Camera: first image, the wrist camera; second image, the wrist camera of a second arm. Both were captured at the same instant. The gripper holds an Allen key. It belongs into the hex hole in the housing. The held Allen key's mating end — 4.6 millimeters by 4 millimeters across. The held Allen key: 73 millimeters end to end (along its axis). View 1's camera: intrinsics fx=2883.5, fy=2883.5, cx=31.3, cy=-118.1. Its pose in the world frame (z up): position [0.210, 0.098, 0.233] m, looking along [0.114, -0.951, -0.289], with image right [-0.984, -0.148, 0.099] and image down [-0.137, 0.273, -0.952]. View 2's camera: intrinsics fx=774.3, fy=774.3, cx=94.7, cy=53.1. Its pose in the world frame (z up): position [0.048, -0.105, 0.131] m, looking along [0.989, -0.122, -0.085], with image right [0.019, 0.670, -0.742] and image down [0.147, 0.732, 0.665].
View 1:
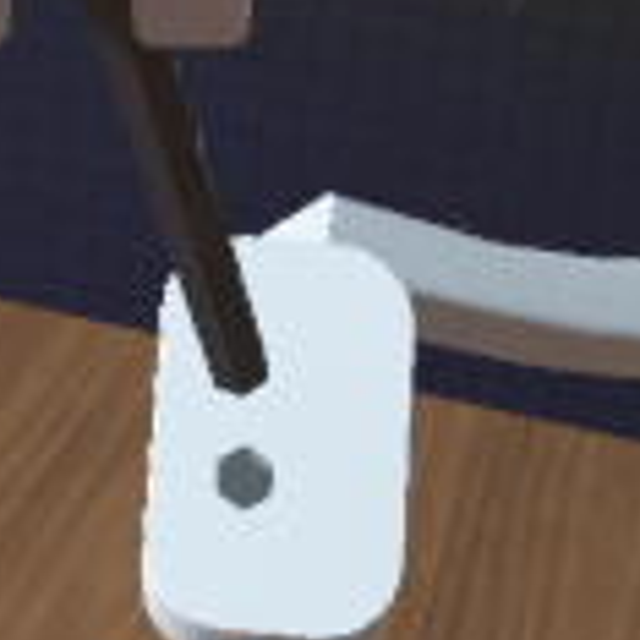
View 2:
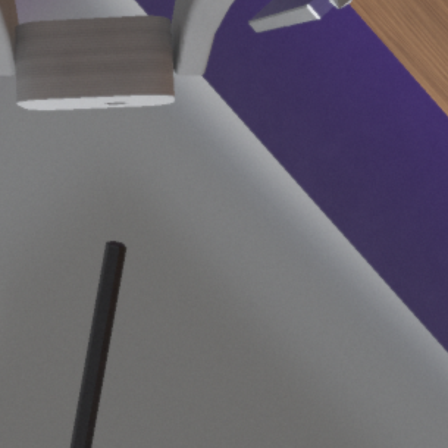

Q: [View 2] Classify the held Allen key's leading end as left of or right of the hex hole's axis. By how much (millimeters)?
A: Left, 1.2 mm
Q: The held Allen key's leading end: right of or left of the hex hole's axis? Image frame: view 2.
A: Left
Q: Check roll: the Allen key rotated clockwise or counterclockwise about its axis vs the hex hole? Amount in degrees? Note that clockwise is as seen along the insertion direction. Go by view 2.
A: Counterclockwise, 9.2 deg
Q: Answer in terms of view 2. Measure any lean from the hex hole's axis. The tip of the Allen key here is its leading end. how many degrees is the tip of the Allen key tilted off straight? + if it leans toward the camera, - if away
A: +12.8°
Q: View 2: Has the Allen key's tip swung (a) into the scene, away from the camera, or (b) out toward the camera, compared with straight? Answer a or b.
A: b
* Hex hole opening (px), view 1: (245, 477)
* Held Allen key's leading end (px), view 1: (240, 371)
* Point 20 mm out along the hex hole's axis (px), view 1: (256, 420)
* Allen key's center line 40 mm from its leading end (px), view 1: (143, 66)
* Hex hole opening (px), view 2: (116, 103)
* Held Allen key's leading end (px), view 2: (116, 243)
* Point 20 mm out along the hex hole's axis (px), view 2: (120, 198)
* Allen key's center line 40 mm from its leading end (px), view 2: (84, 426)
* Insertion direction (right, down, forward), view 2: [-0.03, -0.98, 0.17]
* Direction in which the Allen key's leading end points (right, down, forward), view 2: [0.17, -0.98, -0.06]
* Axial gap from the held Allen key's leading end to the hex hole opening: 29.3 mm
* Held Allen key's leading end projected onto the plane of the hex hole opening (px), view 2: (111, 104)
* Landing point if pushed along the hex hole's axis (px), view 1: (226, 460)
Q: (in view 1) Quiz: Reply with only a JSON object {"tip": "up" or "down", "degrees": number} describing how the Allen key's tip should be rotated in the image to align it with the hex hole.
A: {"tip": "up", "degrees": 13.9}
